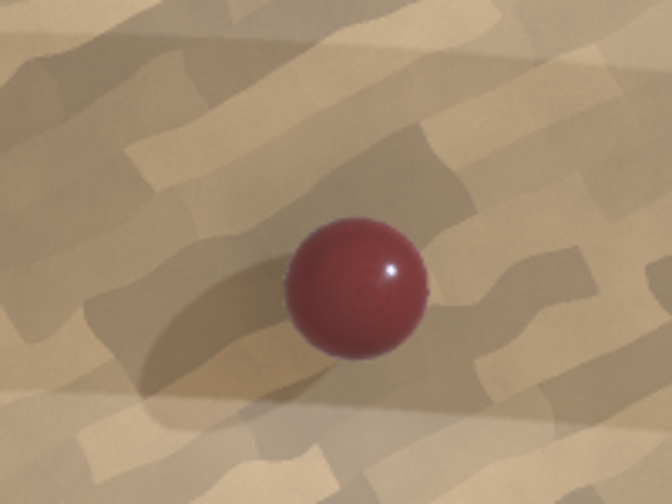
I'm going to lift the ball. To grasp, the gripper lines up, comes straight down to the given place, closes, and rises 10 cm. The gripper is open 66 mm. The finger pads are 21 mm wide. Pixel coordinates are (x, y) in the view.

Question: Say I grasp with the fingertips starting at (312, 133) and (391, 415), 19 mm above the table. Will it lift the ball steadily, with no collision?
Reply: Yes
